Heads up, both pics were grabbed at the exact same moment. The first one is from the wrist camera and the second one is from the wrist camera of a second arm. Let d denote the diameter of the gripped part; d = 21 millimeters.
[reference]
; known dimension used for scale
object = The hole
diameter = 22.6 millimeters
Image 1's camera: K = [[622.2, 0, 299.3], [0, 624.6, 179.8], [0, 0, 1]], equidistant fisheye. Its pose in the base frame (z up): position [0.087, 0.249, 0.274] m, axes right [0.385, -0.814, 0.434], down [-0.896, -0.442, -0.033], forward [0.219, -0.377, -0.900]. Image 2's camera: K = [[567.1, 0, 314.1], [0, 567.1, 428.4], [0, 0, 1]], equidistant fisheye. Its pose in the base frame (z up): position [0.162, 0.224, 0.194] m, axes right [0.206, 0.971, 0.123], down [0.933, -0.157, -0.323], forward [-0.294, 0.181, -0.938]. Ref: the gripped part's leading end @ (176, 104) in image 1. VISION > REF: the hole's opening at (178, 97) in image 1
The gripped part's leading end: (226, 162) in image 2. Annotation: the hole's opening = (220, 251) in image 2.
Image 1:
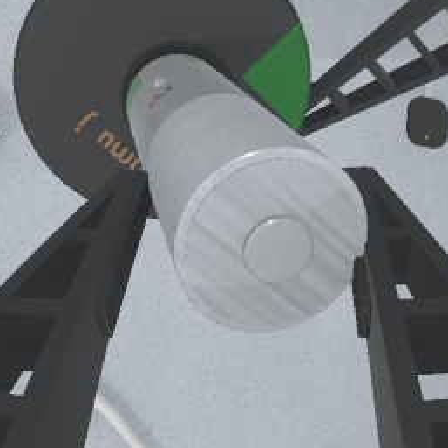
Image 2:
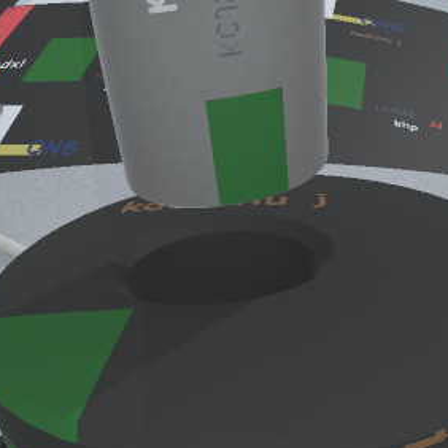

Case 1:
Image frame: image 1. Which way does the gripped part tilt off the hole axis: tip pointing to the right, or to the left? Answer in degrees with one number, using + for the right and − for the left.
-8.5
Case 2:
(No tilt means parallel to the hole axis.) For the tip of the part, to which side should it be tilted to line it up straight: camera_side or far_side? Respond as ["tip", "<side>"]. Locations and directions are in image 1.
["tip", "camera_side"]
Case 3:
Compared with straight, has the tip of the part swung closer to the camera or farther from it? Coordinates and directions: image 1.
farther
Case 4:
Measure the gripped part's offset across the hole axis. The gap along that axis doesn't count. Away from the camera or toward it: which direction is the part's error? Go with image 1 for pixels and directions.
Toward the camera.
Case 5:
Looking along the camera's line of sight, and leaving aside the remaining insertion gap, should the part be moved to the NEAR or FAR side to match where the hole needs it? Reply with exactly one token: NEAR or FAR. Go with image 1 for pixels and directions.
FAR
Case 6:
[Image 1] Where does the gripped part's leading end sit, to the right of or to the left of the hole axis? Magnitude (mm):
0 mm
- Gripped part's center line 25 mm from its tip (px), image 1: (197, 135)
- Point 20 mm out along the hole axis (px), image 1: (177, 129)
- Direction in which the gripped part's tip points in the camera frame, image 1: [-0.33, -0.32, 0.89]
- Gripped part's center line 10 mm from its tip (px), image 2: (215, 72)
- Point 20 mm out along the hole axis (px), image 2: (207, 78)
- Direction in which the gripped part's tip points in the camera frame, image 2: [0.03, 0.62, 0.78]
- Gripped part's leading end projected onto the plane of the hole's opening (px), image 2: (233, 255)
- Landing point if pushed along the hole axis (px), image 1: (177, 88)
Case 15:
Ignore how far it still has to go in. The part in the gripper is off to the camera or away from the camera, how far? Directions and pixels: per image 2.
To the camera, 2 mm.
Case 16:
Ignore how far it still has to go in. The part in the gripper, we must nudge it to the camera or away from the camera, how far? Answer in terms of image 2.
Away from the camera, 2 mm.
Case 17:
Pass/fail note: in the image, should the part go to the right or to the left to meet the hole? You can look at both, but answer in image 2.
To the left
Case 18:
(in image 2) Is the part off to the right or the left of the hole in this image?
The right
